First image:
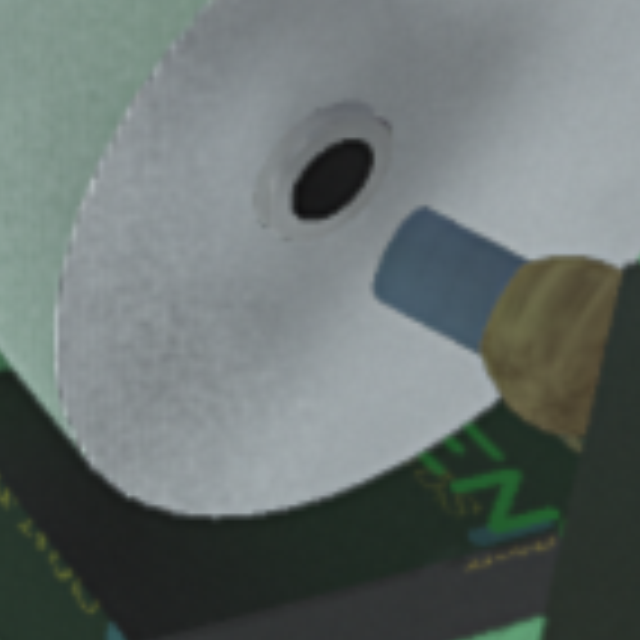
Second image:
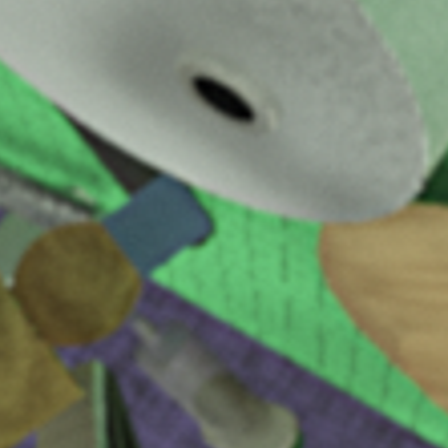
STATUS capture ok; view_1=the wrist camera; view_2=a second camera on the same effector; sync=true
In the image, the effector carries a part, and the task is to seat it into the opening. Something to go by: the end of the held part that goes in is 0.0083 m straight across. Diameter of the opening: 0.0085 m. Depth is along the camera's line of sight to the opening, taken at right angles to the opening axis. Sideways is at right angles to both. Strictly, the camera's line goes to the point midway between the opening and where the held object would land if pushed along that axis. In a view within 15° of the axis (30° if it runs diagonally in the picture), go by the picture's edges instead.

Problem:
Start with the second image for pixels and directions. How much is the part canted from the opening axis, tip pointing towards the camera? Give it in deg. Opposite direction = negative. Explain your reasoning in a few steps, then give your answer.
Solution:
If it were straight, the part would be seen about 72° from end-on
It's seen about 83° from end-on
Its back end leans 83 - 72 = 11° further from the camera, so its tip points nearer to the camera
So: 11
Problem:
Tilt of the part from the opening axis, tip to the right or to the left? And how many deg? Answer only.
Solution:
19° right
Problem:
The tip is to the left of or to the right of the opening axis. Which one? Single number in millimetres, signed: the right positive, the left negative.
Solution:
3.4
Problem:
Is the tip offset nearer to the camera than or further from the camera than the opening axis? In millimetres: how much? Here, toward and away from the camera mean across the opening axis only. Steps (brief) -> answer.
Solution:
The second image: tip at (190, 200), opening at (223, 99)
The first image: tip at (399, 252), opening at (332, 180)
Let g be the gap along the axis, d the offset away from the second image's camera, and s the offset to the right in the second image
s ≈ 3.4 mm
In the second image it looks 11.0 mm out along the axis: 0.93 g + 0.37 d = 11.0
In the first image it looks 0.3 mm across the axis (down is positive): -0.95 d + 0.31 s = 0.3
Solving: g = 11.5 mm, d = 0.8 mm
So: 0.8 mm further
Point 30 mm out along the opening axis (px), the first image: (572, 414)
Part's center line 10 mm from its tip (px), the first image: (512, 311)
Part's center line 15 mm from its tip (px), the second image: (81, 280)
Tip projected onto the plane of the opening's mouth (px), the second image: (247, 118)
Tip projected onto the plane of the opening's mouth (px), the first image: (312, 166)
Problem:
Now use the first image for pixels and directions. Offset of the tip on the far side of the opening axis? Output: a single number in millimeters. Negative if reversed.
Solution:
-3.5
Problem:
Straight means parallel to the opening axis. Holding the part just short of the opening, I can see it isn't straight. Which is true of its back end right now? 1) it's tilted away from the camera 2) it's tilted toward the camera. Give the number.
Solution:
1
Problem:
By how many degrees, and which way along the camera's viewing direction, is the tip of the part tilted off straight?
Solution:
15° toward the camera
